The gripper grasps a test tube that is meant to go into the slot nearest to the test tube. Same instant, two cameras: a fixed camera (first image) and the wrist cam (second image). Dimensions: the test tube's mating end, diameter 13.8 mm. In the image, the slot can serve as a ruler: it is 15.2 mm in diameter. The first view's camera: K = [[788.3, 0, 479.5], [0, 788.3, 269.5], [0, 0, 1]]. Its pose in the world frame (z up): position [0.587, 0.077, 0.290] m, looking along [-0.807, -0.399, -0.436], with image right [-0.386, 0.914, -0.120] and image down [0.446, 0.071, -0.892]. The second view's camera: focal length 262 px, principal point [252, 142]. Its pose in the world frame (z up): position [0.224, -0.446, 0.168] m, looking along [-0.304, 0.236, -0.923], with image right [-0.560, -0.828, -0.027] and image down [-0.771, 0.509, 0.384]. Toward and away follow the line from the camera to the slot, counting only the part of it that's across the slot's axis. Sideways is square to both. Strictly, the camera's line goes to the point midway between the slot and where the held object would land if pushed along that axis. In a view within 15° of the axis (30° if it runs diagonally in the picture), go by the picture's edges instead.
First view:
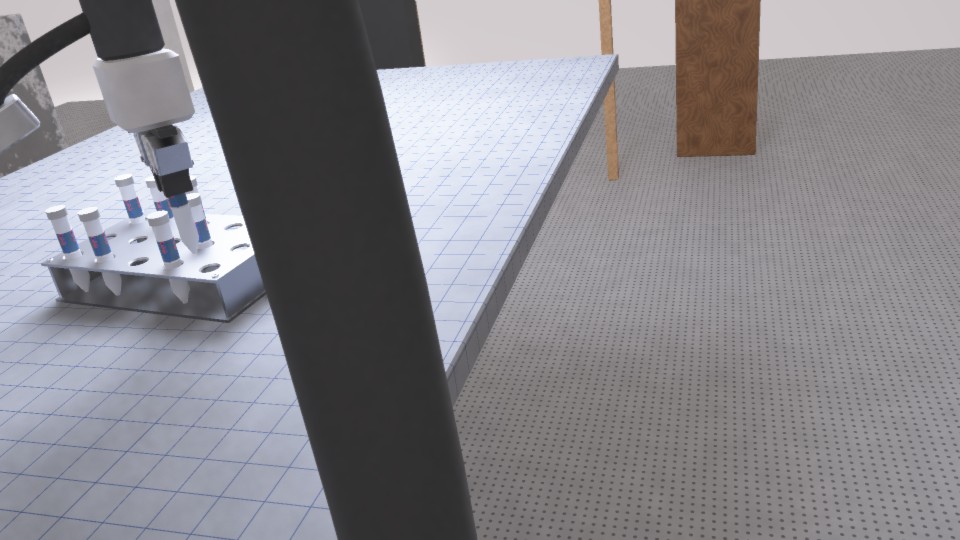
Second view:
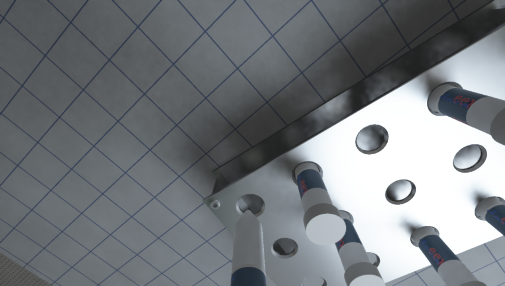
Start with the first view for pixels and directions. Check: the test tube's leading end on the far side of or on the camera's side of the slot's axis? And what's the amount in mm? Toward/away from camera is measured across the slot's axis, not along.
camera's side, 2 mm
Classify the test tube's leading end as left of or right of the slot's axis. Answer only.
left
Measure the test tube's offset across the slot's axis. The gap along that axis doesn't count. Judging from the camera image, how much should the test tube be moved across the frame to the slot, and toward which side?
8 mm toward the right
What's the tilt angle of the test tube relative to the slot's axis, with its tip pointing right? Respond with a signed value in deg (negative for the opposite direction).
0
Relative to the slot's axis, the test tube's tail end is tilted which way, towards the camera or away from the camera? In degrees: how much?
away, 2°
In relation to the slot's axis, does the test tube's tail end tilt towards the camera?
no
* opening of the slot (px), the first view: [209, 267]
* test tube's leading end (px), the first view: [194, 253]
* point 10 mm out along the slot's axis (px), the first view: [206, 257]
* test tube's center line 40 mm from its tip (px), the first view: [180, 207]
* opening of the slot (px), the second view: [250, 206]
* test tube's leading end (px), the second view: [248, 212]
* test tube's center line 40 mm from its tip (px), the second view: [248, 275]
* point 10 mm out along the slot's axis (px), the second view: [249, 216]
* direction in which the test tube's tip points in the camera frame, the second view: [-0.02, -0.38, 0.92]
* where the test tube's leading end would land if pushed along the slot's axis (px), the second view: [249, 195]
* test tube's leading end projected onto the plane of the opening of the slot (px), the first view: [200, 271]
